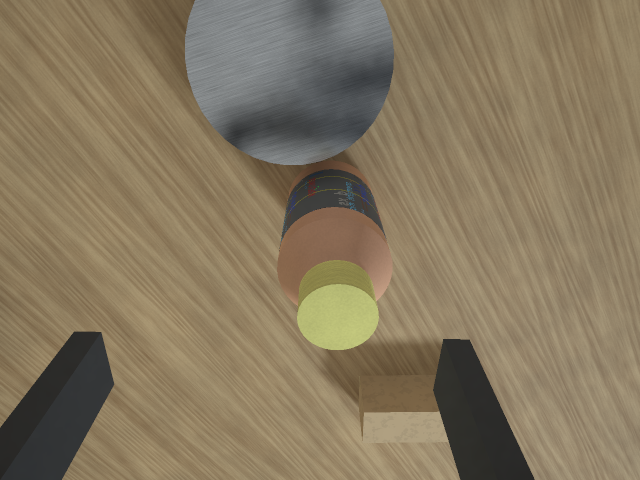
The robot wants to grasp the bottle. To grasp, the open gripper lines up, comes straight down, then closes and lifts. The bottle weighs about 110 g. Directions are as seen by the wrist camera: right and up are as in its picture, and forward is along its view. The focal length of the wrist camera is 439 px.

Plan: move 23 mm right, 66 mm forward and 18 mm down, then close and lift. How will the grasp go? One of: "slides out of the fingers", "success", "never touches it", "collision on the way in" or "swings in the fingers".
never touches it

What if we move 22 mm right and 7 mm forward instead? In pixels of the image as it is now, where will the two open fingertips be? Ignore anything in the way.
(194, 350) and (503, 356)

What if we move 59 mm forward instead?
(177, 318) and (399, 323)
